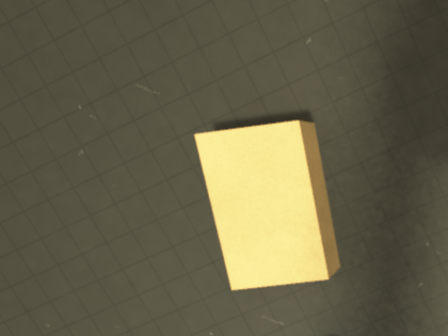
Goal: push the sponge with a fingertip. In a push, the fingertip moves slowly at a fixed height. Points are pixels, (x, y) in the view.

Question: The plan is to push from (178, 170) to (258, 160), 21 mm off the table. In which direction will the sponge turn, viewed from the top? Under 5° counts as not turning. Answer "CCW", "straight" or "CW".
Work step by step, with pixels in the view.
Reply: In the view, it goes mostly right.
The center of mass is at (273, 205). Projected to the push's height, it's at (269, 207).
The push's line passes above the center of mass.
Pushing right, above the center of mass, turns it clockwise.
Answer: CW
